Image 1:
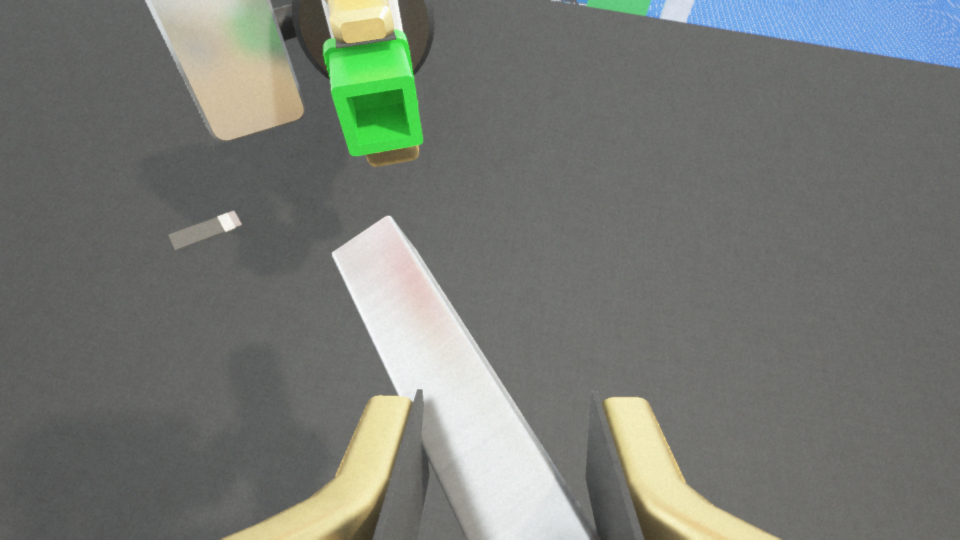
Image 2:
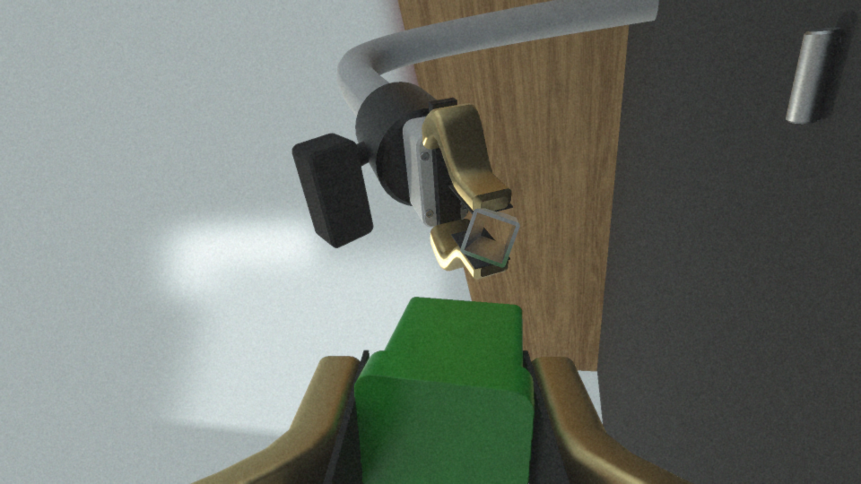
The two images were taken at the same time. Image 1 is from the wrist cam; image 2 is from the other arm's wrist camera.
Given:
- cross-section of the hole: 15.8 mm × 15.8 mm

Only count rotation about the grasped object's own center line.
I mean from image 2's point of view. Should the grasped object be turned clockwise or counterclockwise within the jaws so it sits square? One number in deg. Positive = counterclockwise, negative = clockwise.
17
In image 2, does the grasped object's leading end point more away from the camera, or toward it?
toward
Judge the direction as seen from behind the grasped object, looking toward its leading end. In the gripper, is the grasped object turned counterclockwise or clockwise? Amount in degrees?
counterclockwise, 17 degrees
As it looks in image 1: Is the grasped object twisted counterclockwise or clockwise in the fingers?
counterclockwise
